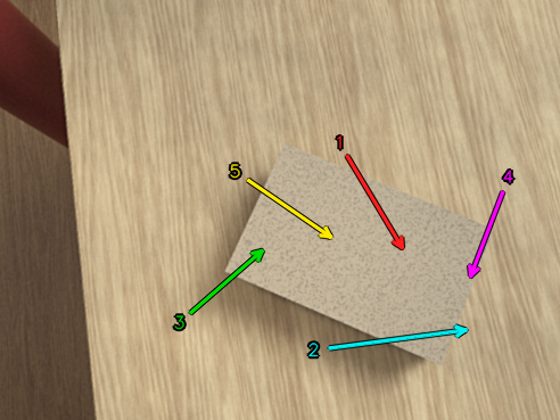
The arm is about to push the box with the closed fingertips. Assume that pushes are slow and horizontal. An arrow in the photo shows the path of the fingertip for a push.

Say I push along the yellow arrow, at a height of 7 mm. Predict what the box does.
It slides along with almost no turn.
